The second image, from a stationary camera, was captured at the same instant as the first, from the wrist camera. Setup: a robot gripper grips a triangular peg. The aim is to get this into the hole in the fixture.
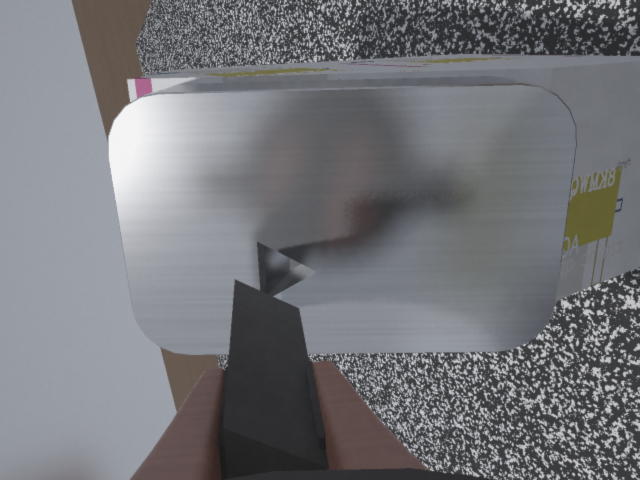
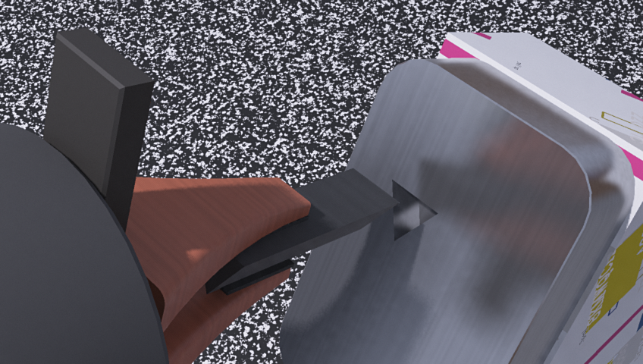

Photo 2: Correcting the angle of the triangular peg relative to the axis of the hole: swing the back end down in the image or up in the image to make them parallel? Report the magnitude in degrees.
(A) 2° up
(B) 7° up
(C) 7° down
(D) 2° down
B
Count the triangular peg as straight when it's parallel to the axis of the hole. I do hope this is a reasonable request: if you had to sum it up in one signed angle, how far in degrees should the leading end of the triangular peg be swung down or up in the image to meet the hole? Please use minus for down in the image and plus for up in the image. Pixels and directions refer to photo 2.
-7°
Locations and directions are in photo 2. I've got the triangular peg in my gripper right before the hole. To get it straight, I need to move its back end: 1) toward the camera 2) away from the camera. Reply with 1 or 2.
1
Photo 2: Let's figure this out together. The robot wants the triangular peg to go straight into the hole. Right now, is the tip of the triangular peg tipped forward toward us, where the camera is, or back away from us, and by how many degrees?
Forward toward us, 4 degrees.
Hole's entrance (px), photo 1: (278, 272)
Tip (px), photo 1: (257, 311)
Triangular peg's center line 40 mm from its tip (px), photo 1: (261, 445)
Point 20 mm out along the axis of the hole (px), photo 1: (268, 316)
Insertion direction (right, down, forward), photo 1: [0.02, -0.34, 0.94]
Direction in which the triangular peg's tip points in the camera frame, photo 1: [-0.11, -0.31, 0.94]
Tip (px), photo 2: (370, 200)
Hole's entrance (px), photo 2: (407, 211)
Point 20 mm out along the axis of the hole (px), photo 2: (352, 224)
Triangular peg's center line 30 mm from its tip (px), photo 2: (273, 238)
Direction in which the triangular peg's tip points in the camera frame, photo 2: [0.66, -0.24, 0.71]
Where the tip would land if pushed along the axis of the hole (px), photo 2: (403, 193)
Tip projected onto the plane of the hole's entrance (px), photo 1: (264, 285)
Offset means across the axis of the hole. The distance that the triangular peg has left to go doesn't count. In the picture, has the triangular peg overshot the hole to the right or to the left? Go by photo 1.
It has overshot to the left.
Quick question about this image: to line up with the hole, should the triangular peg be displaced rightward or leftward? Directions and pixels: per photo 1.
It should be displaced rightward.
